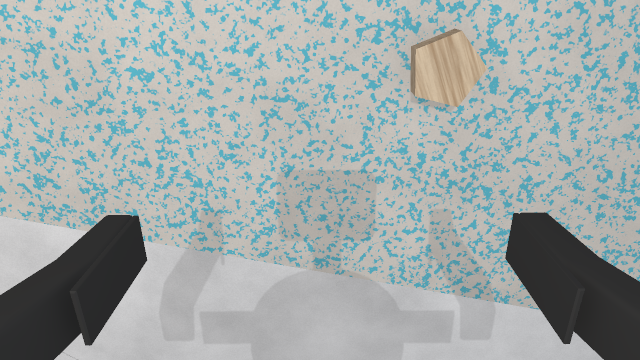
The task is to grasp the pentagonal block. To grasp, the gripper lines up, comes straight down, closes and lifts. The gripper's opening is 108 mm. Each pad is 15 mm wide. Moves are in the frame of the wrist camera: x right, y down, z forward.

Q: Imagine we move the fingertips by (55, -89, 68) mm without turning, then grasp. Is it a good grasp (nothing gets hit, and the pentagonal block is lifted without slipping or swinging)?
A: No.

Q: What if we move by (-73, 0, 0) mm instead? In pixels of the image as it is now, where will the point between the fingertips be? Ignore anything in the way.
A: (77, 236)

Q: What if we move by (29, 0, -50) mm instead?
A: (488, 272)

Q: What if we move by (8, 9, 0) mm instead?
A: (352, 268)

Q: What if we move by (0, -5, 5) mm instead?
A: (325, 216)
